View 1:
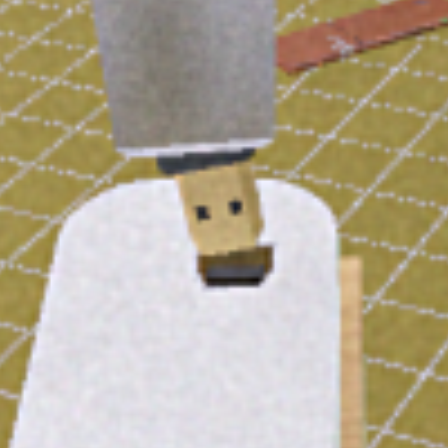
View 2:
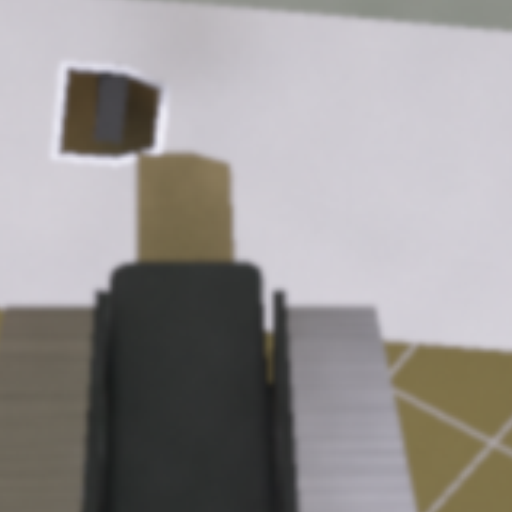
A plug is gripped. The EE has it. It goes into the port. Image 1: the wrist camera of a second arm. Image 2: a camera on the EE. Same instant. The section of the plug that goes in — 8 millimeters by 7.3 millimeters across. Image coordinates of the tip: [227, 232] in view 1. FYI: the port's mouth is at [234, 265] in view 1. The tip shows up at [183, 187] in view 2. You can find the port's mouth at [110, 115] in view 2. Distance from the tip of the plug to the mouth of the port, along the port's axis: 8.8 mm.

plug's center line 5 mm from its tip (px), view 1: [218, 195]
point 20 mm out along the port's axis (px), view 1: [223, 114]
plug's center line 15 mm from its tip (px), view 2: [186, 337]
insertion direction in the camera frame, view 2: [0.00, -0.42, 0.91]
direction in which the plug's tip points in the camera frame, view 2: [-0.02, -0.53, 0.85]
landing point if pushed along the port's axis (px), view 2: [183, 120]
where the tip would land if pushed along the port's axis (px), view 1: [232, 298]
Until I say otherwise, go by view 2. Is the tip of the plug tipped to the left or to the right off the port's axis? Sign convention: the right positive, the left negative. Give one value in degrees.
-1
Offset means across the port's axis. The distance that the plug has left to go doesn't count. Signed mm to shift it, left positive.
6.0 mm
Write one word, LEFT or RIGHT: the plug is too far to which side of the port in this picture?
RIGHT
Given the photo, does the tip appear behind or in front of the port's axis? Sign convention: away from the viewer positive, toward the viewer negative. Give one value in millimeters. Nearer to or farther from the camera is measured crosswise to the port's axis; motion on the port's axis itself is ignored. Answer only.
0.3
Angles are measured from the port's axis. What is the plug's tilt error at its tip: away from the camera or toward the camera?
The tip is off by 7° toward the camera.
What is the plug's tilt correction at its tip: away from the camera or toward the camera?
The tip needs 7° away from the camera.
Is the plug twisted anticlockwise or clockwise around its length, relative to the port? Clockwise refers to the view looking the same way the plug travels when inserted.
anticlockwise
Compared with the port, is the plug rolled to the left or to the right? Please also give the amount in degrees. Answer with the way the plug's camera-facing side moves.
6° left
